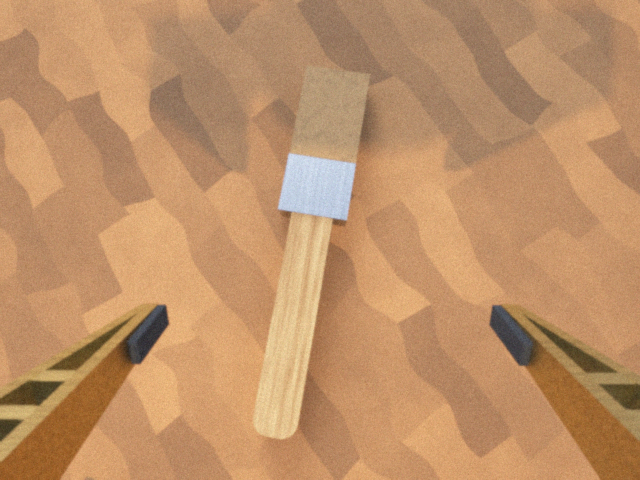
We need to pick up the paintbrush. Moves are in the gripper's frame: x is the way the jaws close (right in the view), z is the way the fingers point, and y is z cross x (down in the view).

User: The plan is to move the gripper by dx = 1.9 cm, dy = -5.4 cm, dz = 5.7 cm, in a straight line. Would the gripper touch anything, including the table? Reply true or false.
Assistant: false

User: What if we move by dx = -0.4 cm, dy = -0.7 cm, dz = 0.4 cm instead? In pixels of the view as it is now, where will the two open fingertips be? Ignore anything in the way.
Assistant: [153, 283] and [470, 283]

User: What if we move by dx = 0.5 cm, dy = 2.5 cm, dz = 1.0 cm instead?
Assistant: [209, 369] and [480, 370]

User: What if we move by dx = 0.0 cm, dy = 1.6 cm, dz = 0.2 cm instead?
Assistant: [180, 361] and [477, 362]
